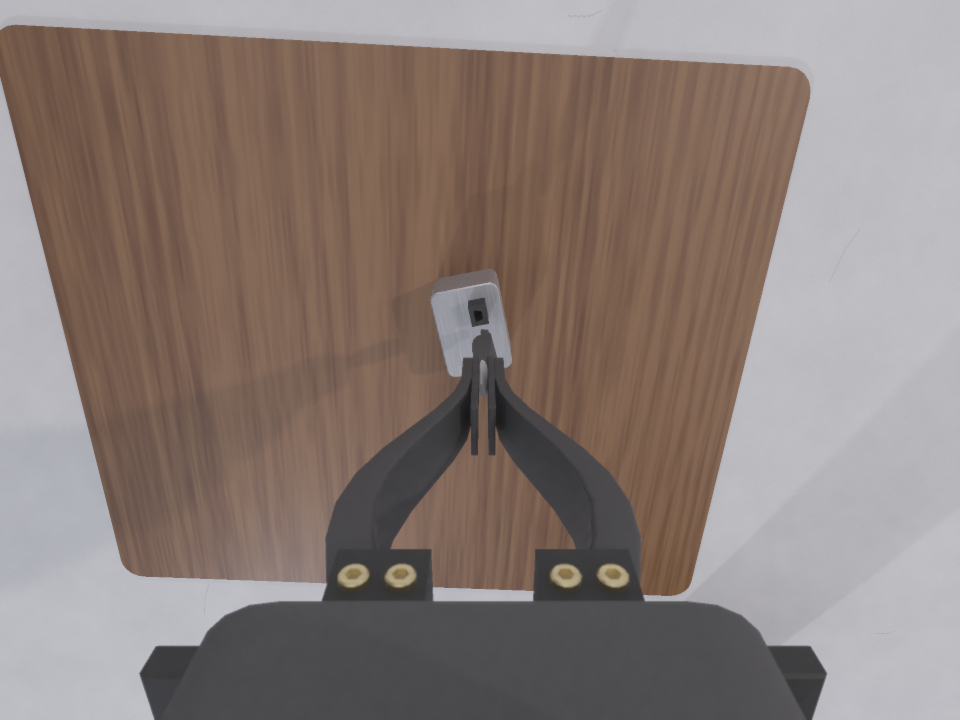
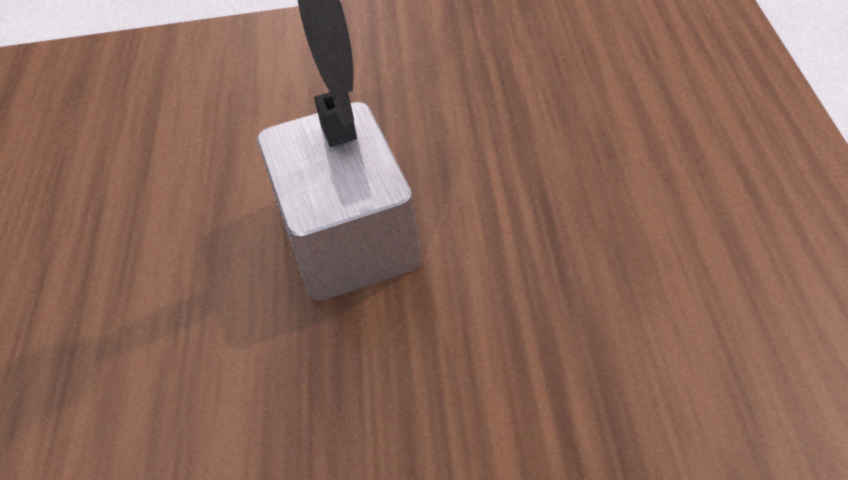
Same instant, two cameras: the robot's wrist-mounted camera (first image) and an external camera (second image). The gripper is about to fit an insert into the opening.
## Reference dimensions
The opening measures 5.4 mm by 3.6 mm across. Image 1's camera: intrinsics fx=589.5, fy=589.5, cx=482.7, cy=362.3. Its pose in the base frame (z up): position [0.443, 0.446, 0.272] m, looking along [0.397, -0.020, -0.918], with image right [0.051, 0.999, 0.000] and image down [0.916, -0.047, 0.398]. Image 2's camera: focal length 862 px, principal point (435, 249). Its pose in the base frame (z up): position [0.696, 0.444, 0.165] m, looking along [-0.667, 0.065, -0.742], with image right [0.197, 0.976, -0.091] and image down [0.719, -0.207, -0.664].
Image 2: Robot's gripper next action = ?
Tilt the insert's tail end 4 degrees nearer to the camera, pivoting on its tip. Roll it 3 degrees clockwise, as seen from its tail end. Move the insert 2.6 mm to the left and 8.1 mm further from the camera. Then guide it straight in.

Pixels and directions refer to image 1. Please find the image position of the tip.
(485, 333)

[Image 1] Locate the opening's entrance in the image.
(478, 315)

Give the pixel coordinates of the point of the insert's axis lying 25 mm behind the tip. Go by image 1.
(484, 352)

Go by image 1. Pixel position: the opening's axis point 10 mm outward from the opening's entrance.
(478, 323)

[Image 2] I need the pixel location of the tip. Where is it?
(346, 119)

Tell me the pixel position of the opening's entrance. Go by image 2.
(332, 102)

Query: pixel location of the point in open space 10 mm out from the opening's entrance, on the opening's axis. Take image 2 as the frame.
(324, 68)

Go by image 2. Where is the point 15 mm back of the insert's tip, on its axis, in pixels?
(334, 65)

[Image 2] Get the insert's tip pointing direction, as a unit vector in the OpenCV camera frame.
[0.12, 0.71, 0.70]

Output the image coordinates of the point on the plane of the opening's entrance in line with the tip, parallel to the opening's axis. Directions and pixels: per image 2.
(346, 120)

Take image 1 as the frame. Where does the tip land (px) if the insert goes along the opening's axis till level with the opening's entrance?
(485, 333)
